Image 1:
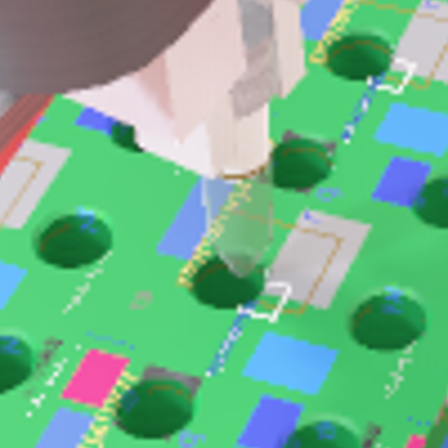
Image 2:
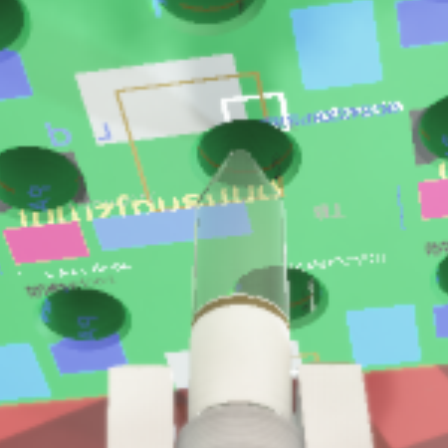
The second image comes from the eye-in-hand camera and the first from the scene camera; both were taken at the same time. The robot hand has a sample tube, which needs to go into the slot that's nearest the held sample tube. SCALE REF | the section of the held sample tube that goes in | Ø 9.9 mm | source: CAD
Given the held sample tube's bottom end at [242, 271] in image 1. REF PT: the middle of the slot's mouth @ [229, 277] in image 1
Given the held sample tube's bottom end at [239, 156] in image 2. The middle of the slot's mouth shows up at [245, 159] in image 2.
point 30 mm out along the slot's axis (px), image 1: [208, 139]
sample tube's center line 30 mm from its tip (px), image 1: [234, 136]
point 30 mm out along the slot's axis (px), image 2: [250, 371]
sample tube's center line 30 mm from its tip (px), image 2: [240, 360]
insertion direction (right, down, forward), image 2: [0.04, -0.63, 0.78]
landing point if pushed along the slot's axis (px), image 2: [239, 146]
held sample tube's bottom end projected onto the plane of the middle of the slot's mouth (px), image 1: [243, 278]
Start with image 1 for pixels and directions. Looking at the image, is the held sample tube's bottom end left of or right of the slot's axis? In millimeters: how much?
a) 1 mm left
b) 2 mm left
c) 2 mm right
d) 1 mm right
c
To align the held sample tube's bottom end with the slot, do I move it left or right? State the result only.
left
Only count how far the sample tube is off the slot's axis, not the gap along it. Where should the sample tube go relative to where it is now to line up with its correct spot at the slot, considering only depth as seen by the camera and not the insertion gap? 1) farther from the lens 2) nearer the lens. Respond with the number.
1
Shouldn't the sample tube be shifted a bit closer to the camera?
No
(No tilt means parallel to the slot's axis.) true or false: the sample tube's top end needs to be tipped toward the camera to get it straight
false
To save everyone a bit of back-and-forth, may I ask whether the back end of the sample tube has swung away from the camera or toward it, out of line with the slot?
Toward
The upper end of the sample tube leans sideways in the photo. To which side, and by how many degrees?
Right, 3°
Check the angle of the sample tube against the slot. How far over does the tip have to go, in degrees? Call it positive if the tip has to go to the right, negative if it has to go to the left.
+3°
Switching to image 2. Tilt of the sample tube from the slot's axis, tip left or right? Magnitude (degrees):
right, 1°
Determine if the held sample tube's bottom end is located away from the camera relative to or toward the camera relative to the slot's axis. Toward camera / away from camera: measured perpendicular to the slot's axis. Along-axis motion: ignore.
toward
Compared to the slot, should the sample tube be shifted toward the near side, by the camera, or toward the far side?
Toward the far side, 2 mm.
